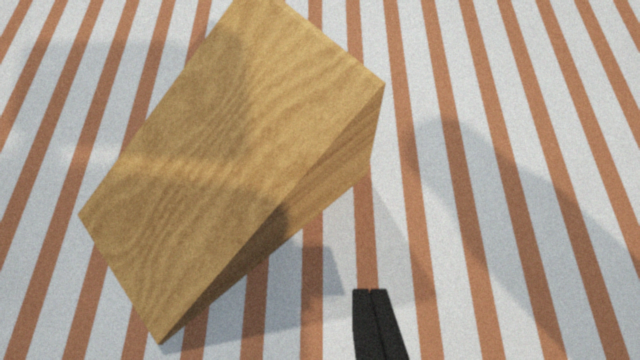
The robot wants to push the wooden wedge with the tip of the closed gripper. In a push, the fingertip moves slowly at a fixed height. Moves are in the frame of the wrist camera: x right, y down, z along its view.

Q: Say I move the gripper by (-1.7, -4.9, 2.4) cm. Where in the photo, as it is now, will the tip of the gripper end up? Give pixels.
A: (303, 126)

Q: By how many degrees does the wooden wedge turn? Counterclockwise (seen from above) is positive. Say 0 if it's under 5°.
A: 26
